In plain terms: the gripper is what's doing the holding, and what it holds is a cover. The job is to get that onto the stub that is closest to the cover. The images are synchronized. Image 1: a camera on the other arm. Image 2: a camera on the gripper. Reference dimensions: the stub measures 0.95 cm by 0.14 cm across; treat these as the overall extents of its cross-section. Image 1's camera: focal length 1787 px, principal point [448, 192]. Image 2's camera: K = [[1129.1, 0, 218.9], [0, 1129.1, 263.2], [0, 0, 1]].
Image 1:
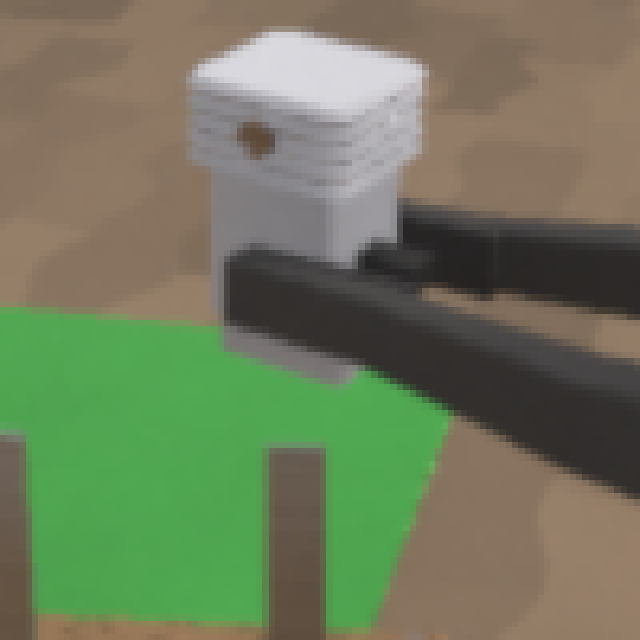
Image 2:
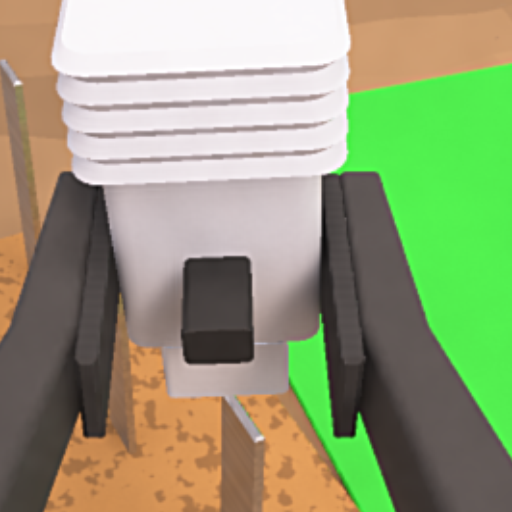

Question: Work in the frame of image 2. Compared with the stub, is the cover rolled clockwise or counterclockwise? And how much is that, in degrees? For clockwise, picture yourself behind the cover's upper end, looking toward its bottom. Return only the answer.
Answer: clockwise, 26°
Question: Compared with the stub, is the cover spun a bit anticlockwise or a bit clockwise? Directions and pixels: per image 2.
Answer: clockwise
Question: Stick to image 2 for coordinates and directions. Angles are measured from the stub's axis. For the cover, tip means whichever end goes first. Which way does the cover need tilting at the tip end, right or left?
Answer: Left
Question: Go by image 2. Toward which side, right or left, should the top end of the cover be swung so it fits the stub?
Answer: right
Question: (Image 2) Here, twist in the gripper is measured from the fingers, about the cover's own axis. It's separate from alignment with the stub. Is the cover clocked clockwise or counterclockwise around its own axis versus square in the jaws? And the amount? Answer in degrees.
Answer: 0°
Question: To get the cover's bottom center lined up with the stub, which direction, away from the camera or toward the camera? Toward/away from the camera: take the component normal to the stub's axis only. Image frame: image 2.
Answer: away
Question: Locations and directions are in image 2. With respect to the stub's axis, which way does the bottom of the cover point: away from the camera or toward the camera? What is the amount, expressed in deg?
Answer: away, 3°
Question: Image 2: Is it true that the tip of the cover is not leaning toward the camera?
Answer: Yes
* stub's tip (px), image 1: [296, 445]
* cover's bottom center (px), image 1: [302, 350]
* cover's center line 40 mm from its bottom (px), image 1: [307, 100]
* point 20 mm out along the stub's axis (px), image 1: [295, 326]
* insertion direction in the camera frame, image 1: [-0.03, 0.94, 0.34]
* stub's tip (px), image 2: [242, 412]
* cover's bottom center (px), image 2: [227, 325]
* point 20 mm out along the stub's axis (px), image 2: [244, 294]
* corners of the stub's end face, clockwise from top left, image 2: [220, 390], [230, 386], [265, 436], [255, 440]
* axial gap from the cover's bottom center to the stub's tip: 17.5 mm
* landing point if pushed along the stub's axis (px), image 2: [226, 428]
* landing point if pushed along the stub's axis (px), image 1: [302, 455]
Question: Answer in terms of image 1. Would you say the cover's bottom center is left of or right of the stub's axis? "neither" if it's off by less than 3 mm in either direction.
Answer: neither
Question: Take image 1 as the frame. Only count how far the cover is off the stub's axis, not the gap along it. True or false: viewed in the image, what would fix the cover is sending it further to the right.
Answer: False
